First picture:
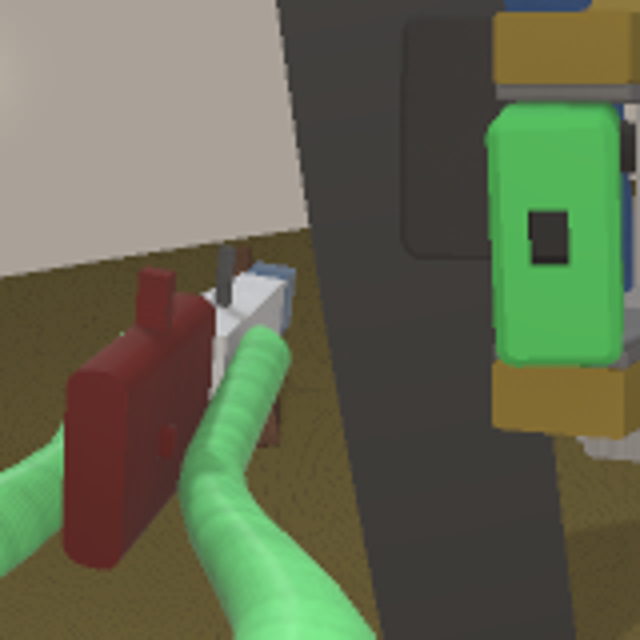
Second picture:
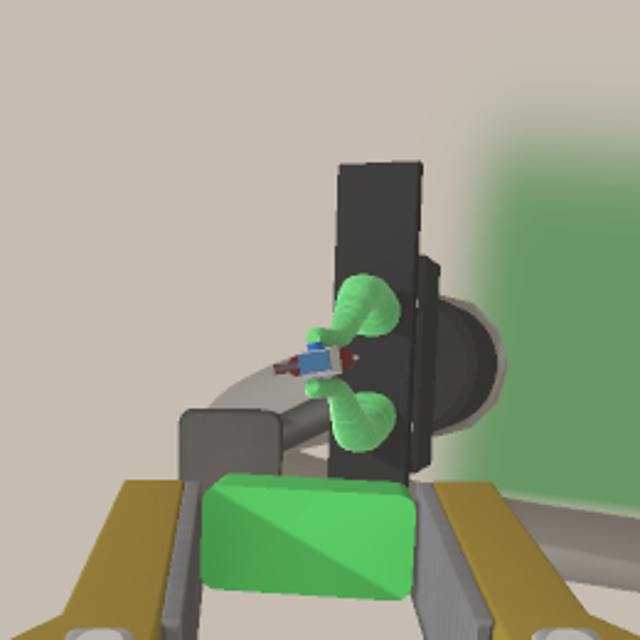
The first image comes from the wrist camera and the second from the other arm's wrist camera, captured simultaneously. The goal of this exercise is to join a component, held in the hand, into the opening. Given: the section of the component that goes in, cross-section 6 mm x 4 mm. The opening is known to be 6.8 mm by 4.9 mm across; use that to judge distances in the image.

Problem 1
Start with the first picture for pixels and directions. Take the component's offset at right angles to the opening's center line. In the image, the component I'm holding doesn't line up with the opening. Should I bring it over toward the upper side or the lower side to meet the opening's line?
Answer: lower
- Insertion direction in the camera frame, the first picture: [0.04, -0.24, 0.97]
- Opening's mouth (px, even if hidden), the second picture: [306, 519]
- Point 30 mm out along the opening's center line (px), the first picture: [528, 302]
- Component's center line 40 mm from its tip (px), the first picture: [137, 428]
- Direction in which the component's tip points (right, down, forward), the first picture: [0.03, -0.24, 0.97]
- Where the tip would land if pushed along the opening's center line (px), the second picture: [304, 362]
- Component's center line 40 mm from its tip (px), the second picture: [323, 362]
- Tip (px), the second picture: [314, 362]
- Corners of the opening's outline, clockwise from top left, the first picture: [527, 210], [568, 209], [570, 265], [530, 265]

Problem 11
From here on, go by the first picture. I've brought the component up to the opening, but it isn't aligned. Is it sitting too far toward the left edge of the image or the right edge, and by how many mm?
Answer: The left edge, 25.8 mm

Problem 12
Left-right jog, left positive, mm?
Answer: -25.8 mm
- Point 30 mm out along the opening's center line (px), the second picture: [315, 493]
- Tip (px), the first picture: [274, 292]
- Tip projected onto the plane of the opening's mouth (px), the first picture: [338, 231]

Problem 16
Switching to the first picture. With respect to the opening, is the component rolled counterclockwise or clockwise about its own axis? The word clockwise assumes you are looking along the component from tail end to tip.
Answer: Clockwise

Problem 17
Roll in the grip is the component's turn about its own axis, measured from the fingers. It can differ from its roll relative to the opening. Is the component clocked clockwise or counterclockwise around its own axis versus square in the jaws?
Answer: Clockwise
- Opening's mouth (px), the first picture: [549, 237]

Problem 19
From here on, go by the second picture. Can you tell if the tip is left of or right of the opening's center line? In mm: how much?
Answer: Left, 0.3 mm
